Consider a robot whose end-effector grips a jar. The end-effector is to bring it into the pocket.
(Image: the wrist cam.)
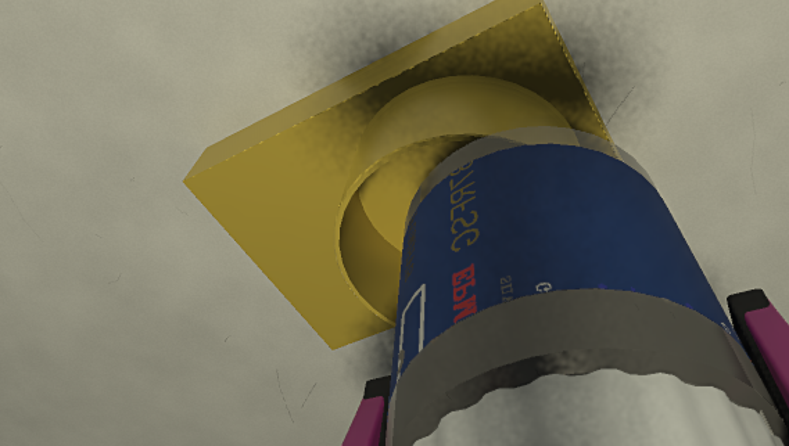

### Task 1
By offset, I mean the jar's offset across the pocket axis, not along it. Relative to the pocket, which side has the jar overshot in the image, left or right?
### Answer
Right
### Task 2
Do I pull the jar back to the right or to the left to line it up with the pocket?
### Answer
left
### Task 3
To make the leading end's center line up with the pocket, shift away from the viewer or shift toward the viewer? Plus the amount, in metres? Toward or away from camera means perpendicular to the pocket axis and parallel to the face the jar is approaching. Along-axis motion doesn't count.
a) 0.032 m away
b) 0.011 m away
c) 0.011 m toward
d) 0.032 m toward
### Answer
b
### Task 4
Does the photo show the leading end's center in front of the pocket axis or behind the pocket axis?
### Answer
In front
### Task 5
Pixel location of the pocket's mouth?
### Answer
(467, 251)
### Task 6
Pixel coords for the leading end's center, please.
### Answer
(532, 234)
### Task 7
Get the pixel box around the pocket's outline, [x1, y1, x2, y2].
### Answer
[339, 141, 598, 341]
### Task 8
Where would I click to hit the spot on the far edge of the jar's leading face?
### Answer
(534, 321)
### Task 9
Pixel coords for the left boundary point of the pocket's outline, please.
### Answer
(341, 256)
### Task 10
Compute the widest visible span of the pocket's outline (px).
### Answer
259 px
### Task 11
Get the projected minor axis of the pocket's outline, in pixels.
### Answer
200 px
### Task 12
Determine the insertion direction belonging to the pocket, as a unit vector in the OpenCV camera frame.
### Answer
[0.04, -0.48, 0.88]
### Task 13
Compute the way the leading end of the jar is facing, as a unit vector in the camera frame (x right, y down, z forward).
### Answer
[0.00, -0.46, 0.89]
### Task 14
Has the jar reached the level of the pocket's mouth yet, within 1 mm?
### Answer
No
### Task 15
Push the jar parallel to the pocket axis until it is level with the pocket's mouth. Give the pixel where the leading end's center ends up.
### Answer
(529, 215)
